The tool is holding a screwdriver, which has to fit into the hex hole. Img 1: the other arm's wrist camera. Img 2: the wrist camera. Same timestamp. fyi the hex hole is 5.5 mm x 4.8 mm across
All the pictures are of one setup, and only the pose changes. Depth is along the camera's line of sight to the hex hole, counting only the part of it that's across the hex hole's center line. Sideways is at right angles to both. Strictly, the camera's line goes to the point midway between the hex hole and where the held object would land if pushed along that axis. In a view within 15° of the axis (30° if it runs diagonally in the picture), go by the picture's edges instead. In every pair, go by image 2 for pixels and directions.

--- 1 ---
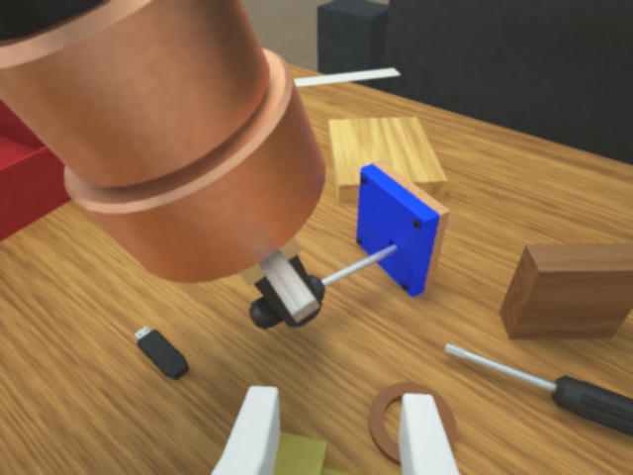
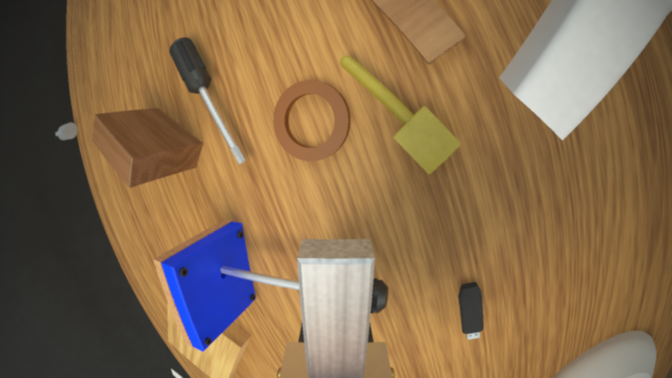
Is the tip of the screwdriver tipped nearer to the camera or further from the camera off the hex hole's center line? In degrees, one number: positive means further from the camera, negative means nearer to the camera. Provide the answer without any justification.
1
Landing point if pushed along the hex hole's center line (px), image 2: (221, 269)

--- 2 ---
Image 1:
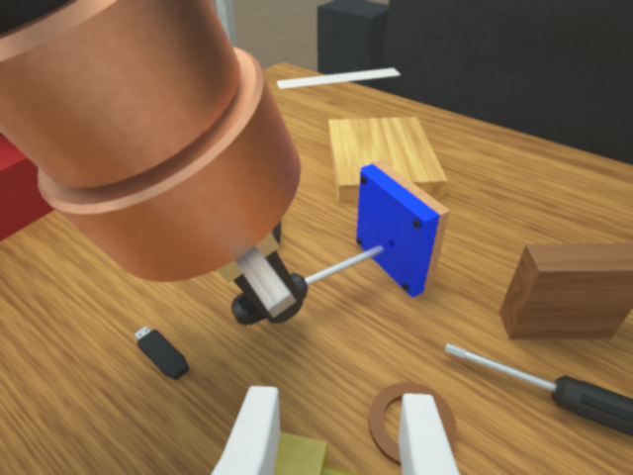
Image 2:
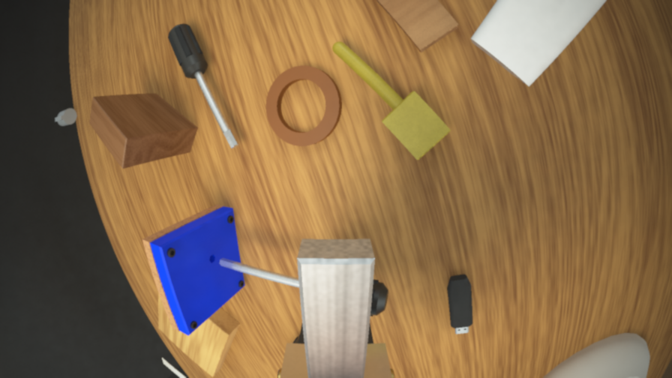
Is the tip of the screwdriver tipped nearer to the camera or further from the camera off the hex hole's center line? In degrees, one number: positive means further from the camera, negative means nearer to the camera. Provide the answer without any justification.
0
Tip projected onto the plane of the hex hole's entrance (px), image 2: (212, 258)

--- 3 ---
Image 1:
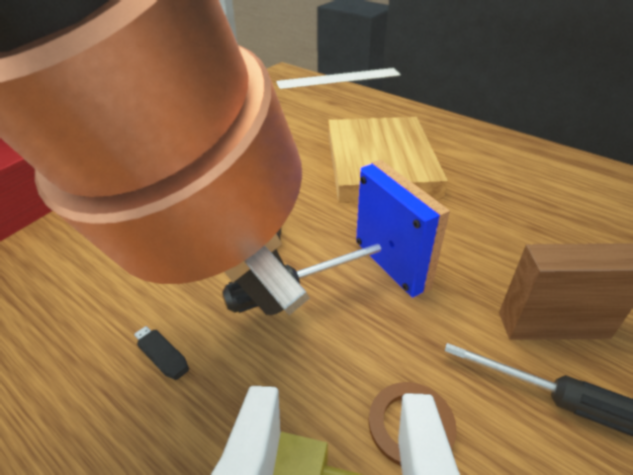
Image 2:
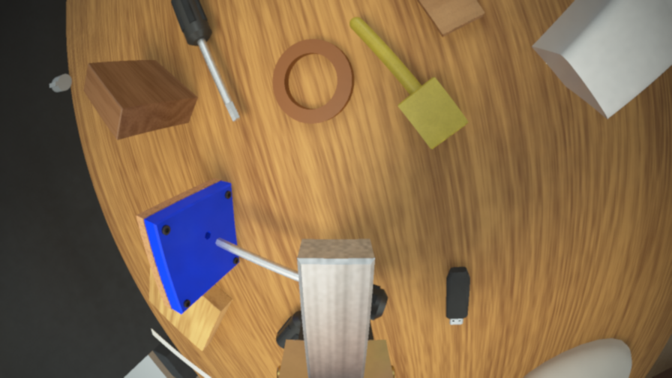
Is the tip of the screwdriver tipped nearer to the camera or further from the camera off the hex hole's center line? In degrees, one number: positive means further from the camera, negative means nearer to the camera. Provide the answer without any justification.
-4
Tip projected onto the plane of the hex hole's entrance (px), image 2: (206, 236)

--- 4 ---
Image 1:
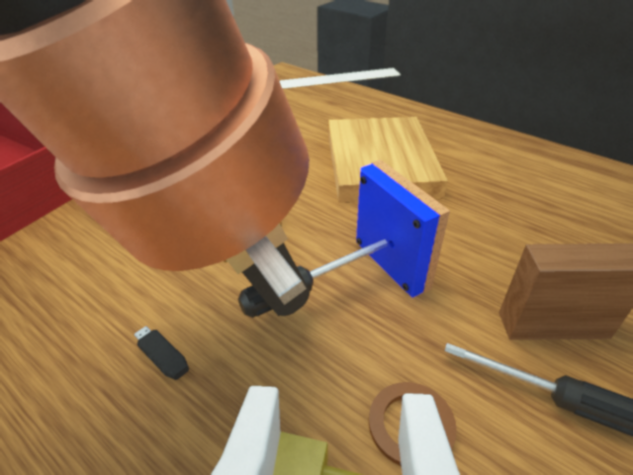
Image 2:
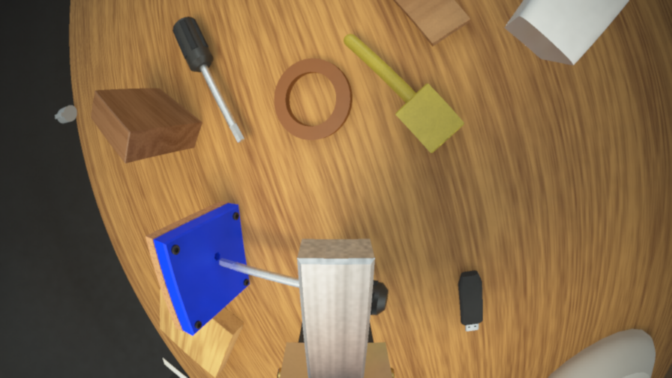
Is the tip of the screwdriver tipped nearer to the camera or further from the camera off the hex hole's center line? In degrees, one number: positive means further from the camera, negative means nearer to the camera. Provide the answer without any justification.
0
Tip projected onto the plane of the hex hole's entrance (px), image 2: (218, 260)

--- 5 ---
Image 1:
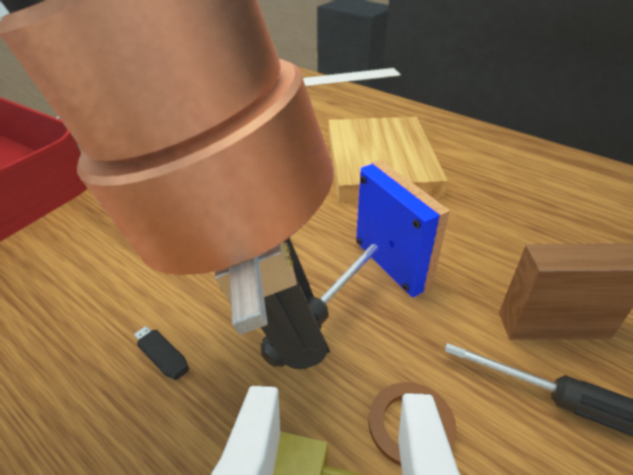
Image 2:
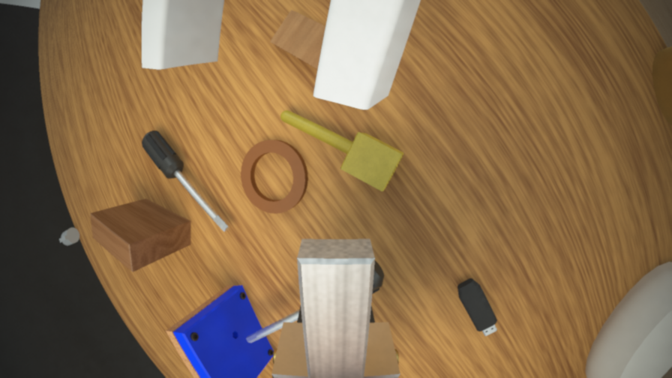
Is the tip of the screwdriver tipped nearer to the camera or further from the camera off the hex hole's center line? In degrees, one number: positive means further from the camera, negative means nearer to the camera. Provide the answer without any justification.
10
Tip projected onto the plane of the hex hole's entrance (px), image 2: (237, 339)
